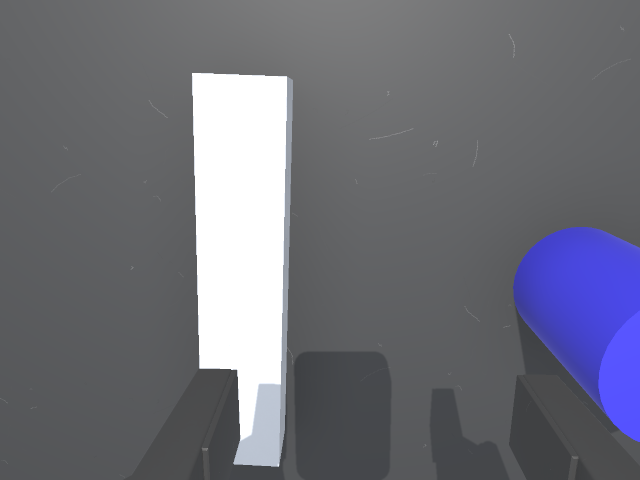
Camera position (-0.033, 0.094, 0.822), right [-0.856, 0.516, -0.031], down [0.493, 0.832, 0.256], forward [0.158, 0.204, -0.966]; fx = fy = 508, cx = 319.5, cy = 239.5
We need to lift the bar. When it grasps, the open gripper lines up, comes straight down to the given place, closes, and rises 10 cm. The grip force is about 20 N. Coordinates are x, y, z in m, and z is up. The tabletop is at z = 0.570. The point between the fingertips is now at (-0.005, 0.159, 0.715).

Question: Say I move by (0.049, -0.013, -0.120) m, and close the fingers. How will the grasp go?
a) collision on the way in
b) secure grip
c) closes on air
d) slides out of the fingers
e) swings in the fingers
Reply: b

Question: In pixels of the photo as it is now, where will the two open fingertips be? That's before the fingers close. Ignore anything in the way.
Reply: (184, 285) and (320, 287)

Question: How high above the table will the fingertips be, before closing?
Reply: 0.025 m

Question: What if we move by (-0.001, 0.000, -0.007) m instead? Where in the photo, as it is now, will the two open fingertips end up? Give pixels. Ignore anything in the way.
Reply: (248, 387) and (509, 392)
